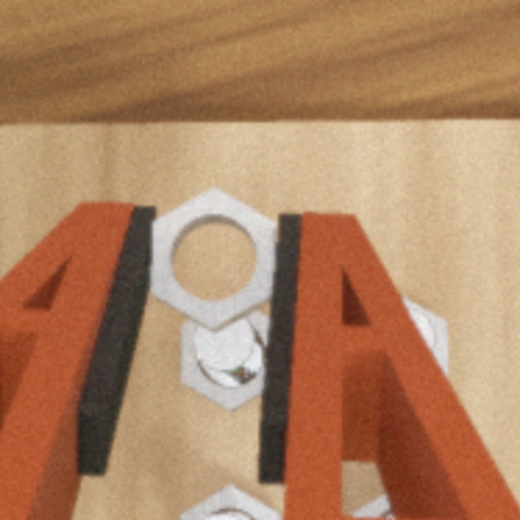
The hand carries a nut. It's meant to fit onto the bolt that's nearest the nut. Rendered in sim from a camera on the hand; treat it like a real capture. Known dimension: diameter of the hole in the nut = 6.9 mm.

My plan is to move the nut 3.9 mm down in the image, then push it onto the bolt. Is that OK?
Yes. It's already straight, so go ahead.
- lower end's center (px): [216, 265]
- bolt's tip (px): [223, 340]
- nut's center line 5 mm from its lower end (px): [213, 257]
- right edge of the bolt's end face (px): [255, 340]
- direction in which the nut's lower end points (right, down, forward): [-0.01, 0.28, 0.96]
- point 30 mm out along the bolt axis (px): [202, 302]

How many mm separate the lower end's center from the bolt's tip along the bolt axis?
Can't tell exactly when looking along the axis: roughly 18 to 36 mm. A look from the side would help.
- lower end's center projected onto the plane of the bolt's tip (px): [229, 297]
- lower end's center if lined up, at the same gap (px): [209, 313]
